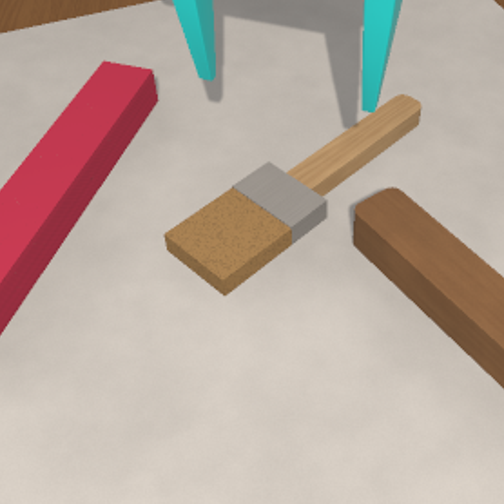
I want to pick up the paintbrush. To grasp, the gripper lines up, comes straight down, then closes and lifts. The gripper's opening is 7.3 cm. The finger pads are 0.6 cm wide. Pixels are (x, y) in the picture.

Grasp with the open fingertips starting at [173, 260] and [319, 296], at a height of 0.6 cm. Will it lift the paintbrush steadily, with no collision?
No.
